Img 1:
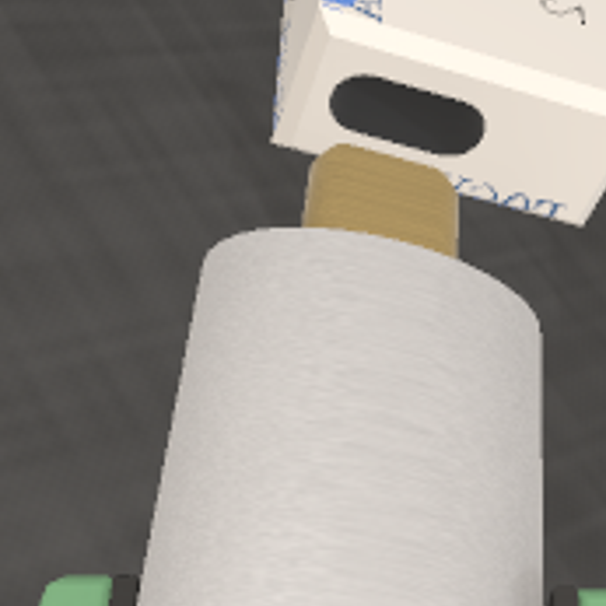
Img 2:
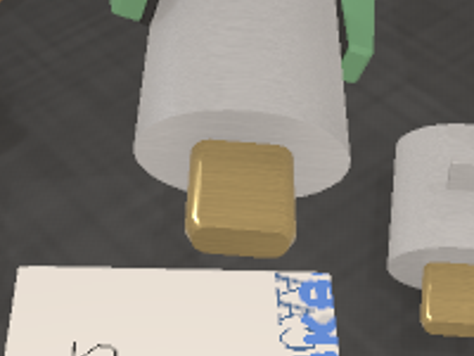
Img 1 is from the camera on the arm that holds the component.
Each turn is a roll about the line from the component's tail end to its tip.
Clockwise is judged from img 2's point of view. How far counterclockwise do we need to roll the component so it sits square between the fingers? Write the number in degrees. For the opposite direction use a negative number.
-14.7
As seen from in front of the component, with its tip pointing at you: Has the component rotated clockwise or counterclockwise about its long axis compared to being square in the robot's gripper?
Counterclockwise
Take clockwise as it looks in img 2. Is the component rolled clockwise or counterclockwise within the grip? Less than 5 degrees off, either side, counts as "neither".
Counterclockwise
